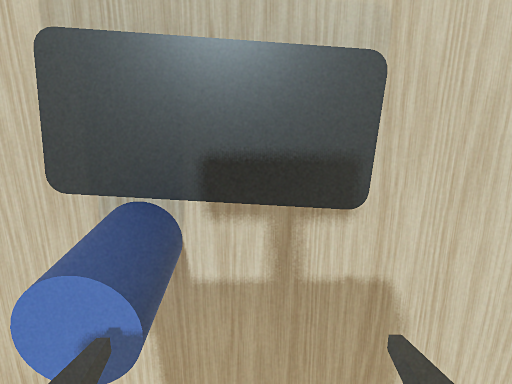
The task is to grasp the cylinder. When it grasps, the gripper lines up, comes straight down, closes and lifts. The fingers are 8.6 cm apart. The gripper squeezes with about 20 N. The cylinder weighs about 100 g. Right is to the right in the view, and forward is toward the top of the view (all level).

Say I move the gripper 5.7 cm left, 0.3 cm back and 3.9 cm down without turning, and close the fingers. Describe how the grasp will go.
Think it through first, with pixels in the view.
Open fingertips: (3, 286) and (214, 285)
Their height above the table: 4.6 cm
Way in: clear.
The fingers overlap it by 3.1 cm from their tips.
Width at the pads: 4.2 cm
Once gripped, the pads press on it head-on.
Weight: about 100 g
Center of mass: (117, 276), 0.1 cm horizontally from the middle of where it's gripped
The pads can hold that.
Answer: It's held firmly, and lifts cleanly.

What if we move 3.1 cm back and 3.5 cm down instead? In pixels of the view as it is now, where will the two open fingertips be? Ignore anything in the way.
(148, 351) and (351, 349)
